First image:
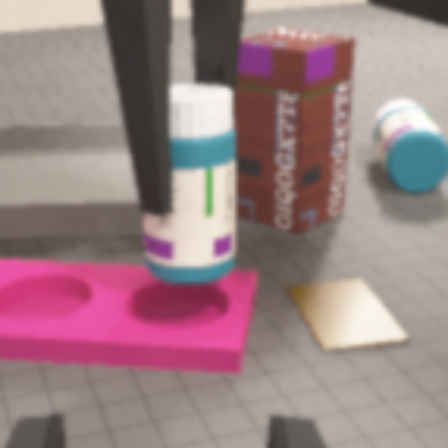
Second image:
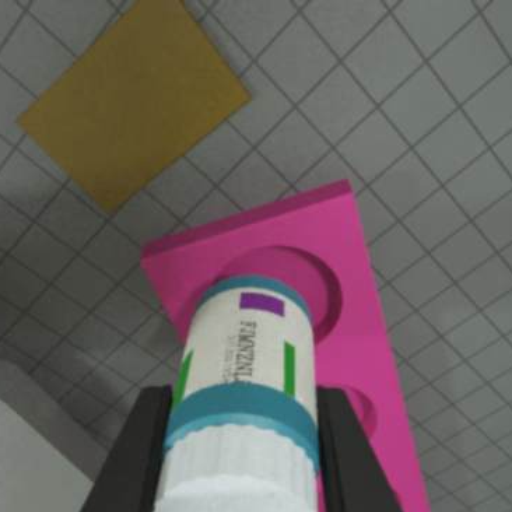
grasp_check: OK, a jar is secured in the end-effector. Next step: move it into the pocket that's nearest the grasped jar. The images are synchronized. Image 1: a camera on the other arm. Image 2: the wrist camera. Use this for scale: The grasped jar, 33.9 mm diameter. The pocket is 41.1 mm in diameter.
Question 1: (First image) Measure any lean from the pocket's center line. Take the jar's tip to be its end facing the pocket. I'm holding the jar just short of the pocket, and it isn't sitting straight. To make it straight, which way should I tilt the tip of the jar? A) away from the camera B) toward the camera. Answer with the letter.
A
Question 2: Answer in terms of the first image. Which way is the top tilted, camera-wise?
Away from the camera.
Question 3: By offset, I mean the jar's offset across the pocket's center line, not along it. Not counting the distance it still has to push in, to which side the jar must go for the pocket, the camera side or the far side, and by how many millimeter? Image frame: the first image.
To the camera side, 5 mm.
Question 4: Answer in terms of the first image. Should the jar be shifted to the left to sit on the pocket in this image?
Yes
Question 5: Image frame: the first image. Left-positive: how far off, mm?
-5 mm
